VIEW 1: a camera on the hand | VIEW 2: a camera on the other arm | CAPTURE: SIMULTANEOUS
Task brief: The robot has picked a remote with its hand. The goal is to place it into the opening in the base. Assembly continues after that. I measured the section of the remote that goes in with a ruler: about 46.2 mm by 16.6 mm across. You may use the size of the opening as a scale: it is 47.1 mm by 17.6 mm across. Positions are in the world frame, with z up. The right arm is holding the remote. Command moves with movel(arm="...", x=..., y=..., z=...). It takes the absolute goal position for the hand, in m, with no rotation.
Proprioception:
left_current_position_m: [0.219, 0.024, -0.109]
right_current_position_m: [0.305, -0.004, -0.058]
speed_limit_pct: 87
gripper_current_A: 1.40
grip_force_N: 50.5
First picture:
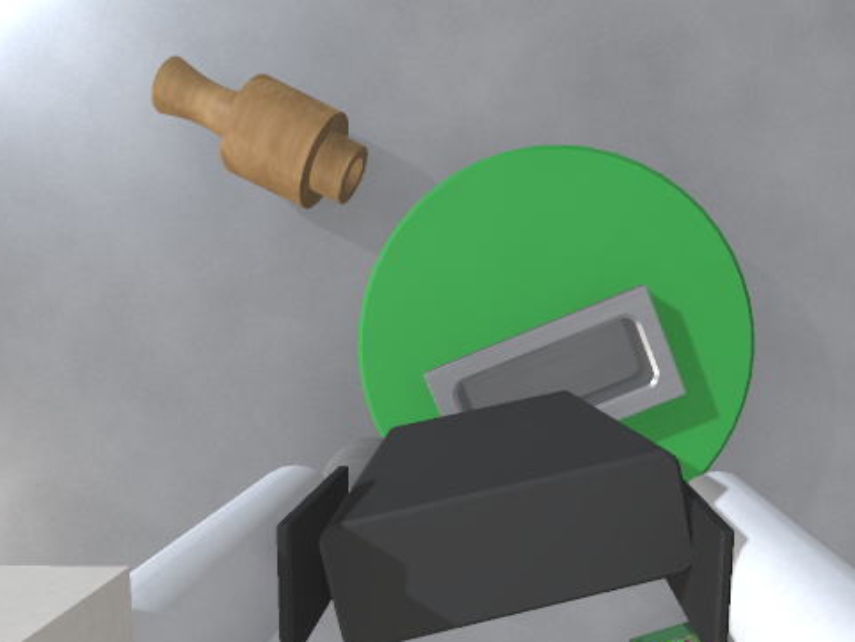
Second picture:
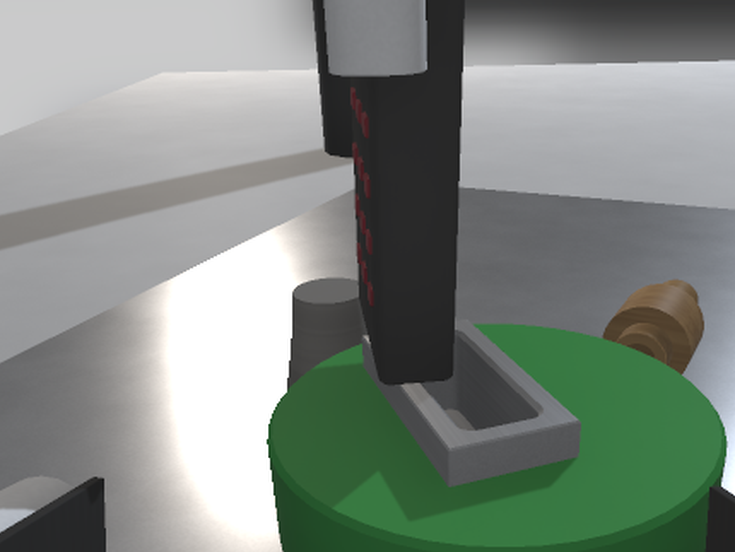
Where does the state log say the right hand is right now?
[0.305, -0.004, -0.058]
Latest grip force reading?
50.5 N
